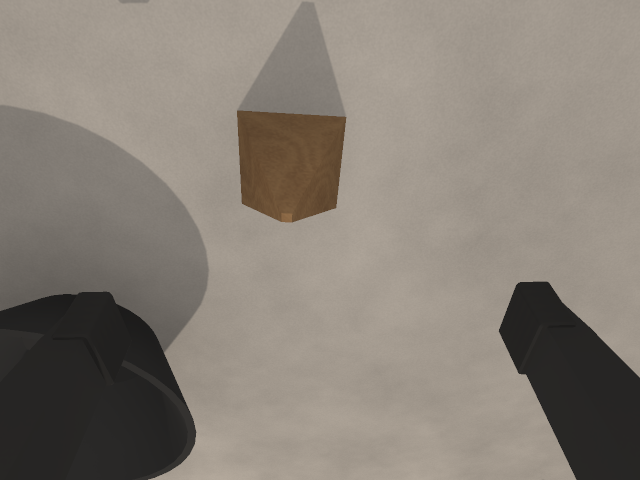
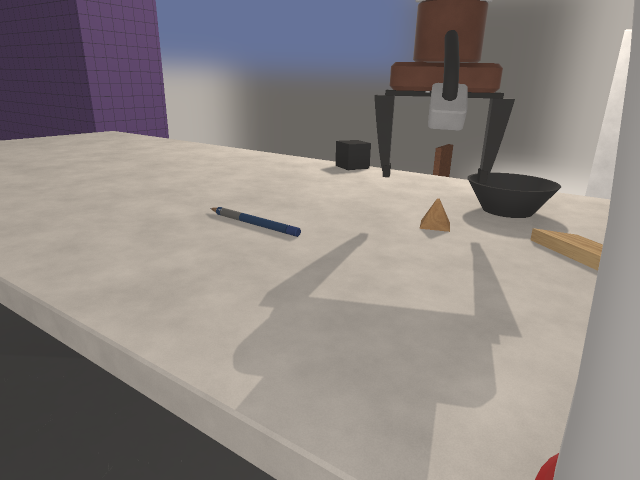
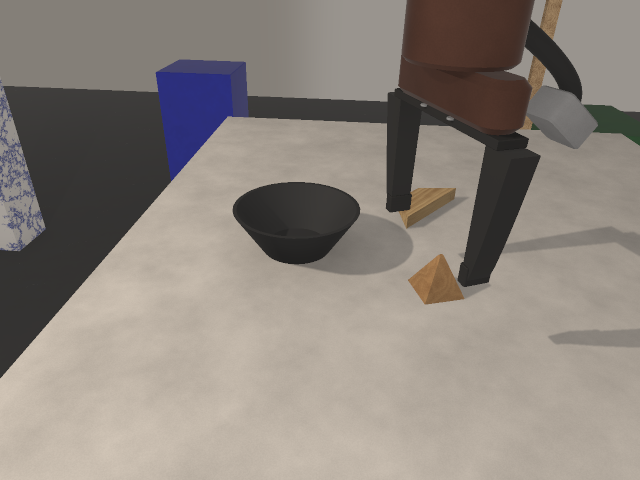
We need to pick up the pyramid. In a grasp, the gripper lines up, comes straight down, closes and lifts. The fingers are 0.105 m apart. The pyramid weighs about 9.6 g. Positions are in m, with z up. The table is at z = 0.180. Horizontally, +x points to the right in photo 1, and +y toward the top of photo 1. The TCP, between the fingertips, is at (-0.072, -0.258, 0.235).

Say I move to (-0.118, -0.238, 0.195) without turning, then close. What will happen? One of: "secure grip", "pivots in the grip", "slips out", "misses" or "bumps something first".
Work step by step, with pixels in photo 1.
Open fingertips: (4, 181) and (334, 175)
Their height above the table: 0.015 m
Way in: clear.
The fingers overlap it by 0.020 m from their tips.
Width at the pads: 0.020 m
Once gripped, the pads press on it about 25° from head-on.
Weight: about 9.6 g
Center of mass: (289, 176), 0.003 m horizontally from the middle of where it's gripped
The pads can hold that.
Answer: secure grip
